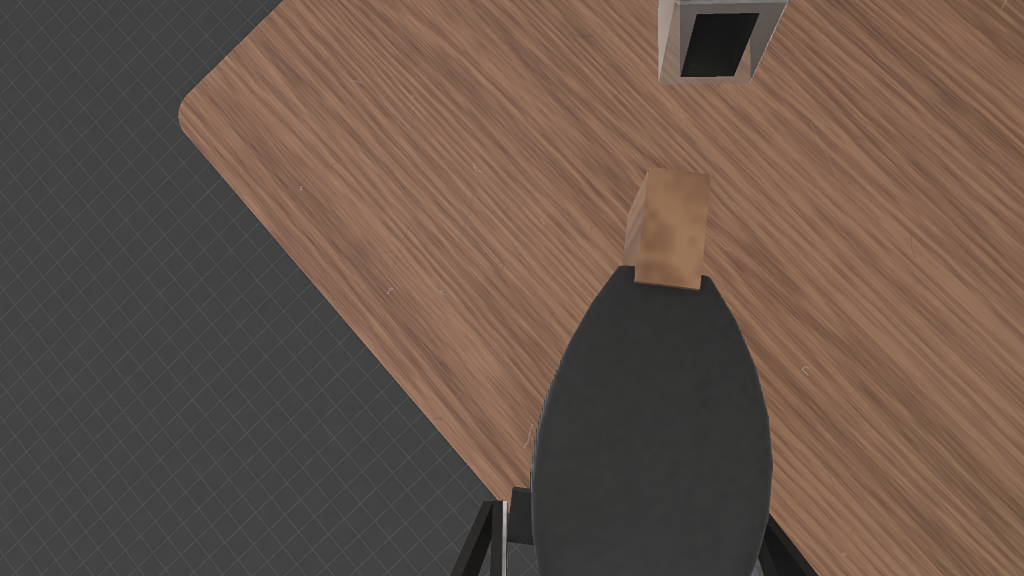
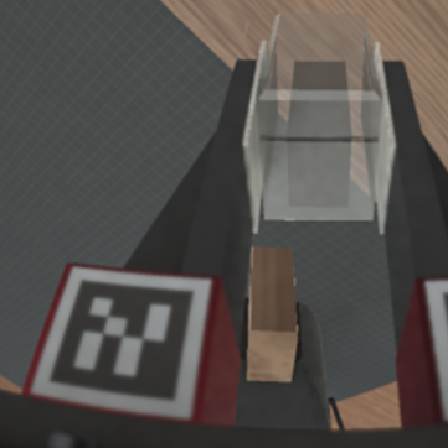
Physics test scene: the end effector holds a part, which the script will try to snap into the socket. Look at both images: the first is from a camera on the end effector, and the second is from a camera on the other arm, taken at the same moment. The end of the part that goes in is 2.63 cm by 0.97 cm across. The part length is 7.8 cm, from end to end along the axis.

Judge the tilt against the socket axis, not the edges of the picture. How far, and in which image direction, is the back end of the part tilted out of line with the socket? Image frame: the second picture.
6° to the left
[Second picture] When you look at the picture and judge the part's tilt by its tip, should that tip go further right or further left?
The tip should go further left.
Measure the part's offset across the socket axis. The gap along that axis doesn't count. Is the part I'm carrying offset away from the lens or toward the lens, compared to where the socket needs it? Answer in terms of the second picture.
It's offset toward the lens.
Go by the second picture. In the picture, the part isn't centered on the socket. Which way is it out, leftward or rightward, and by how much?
Leftward, 10.1 mm
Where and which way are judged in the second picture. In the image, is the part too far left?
Yes
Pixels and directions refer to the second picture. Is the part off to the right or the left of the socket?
It's off to the left.
